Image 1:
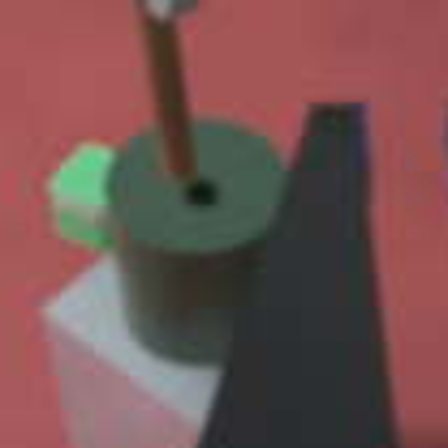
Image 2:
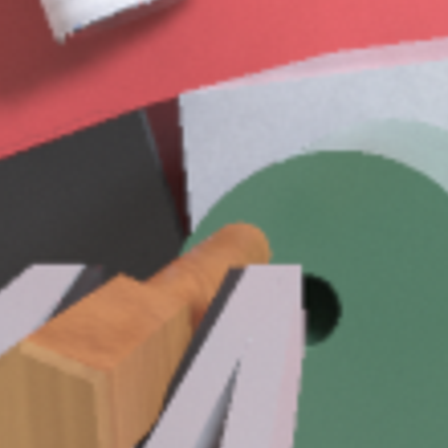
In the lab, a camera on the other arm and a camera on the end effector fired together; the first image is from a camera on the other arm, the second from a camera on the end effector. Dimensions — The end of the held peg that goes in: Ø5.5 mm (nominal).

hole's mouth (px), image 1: (203,192)
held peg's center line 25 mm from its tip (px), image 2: (183,301)
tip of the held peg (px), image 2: (238,255)

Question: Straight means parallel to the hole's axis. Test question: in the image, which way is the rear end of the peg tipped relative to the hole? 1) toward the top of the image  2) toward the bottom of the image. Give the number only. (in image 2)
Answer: 1
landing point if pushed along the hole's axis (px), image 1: (183,225)
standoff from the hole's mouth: 13 mm

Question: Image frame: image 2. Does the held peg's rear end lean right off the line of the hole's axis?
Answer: yes
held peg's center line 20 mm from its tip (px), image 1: (165,73)
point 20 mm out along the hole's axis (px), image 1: (199,107)
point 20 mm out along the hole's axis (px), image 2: (255,359)
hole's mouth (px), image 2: (304,311)
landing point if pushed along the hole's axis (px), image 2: (270,232)
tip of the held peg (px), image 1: (180,172)

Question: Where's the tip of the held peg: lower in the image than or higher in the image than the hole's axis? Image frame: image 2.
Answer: higher

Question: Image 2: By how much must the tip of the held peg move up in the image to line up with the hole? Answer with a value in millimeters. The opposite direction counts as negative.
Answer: -7

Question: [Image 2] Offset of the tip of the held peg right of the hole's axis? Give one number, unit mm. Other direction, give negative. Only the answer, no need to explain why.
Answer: -3

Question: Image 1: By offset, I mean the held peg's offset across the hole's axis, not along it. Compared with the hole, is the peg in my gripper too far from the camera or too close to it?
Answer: It's too close to the camera.

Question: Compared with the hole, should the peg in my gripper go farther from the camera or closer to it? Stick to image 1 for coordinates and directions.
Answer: It should go farther from the camera.
